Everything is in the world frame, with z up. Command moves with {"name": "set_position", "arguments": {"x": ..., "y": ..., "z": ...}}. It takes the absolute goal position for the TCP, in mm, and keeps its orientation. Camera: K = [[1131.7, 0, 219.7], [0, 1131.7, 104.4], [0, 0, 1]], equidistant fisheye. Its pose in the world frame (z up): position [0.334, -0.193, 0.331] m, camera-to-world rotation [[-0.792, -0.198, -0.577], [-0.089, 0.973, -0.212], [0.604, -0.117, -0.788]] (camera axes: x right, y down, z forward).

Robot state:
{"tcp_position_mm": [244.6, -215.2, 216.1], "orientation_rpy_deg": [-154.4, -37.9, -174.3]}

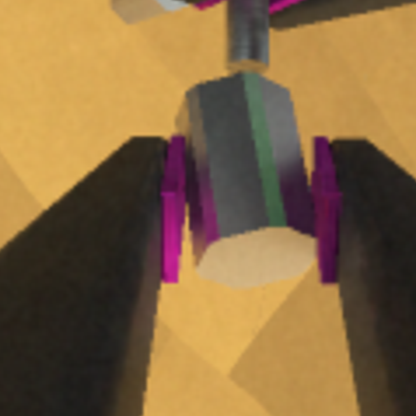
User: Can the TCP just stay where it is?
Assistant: {"name": "set_position", "arguments": {"x": 244.6, "y": -215.2, "z": 216.1}}
